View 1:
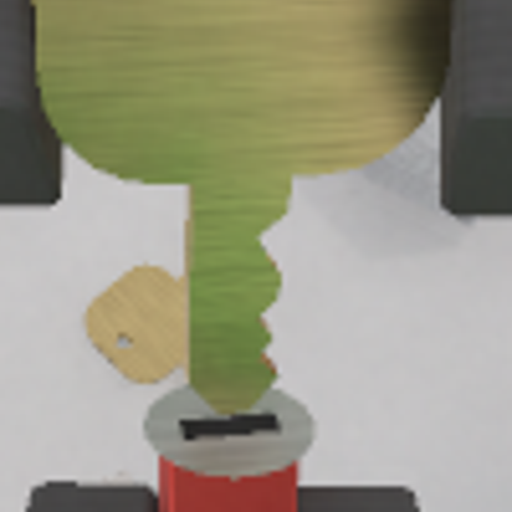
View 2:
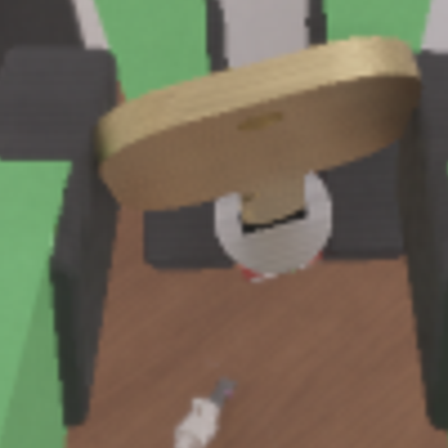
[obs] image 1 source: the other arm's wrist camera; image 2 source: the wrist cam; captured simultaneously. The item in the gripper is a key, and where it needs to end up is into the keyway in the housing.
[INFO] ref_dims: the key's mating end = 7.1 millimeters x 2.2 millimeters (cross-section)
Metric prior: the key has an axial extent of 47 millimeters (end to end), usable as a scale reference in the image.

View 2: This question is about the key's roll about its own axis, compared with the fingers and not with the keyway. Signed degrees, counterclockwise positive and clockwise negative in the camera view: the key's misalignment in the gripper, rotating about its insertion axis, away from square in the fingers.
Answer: 16°
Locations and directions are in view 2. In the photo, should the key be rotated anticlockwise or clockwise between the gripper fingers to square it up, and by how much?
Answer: It should be rotated 16° clockwise between the fingers.
